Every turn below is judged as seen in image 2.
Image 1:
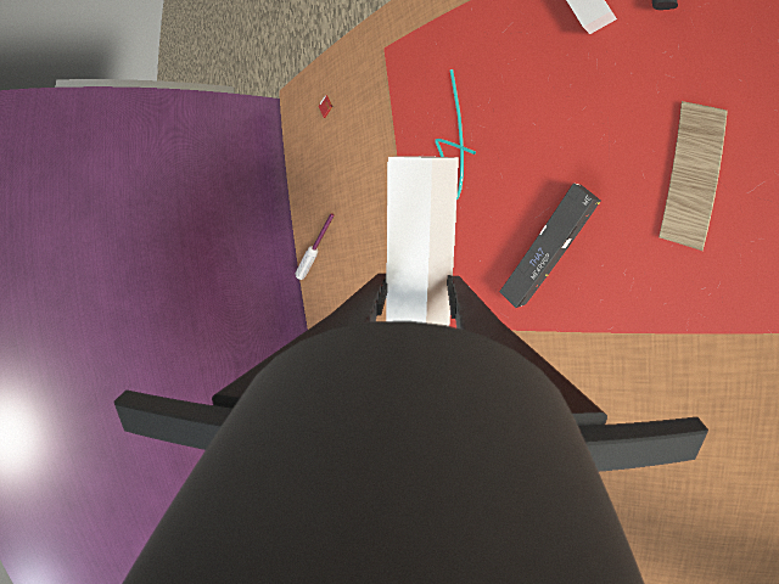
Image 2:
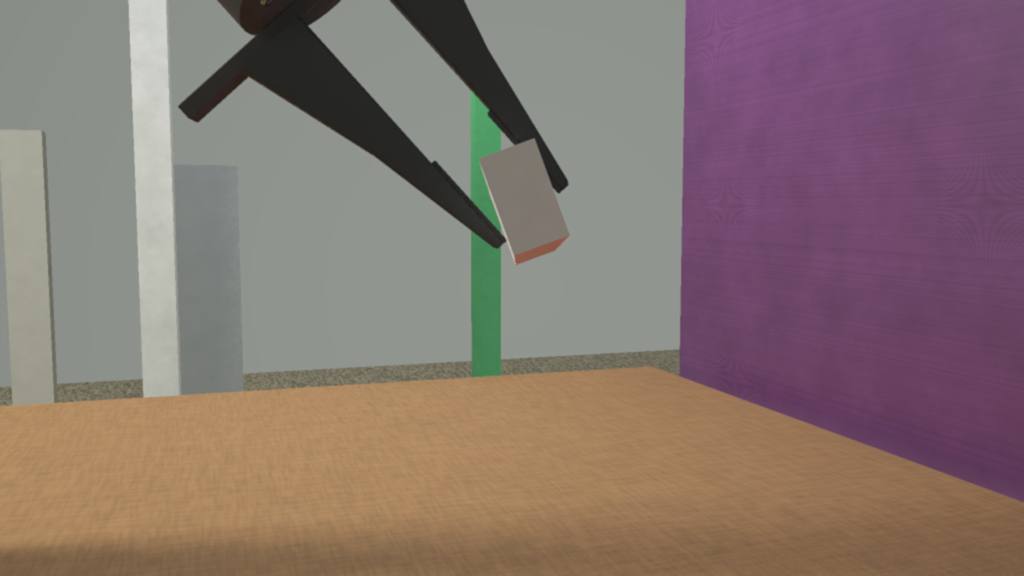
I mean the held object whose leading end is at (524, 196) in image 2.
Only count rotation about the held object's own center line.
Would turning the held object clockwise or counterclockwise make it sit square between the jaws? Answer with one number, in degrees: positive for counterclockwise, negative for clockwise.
22

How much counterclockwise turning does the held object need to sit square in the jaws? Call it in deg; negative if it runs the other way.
22
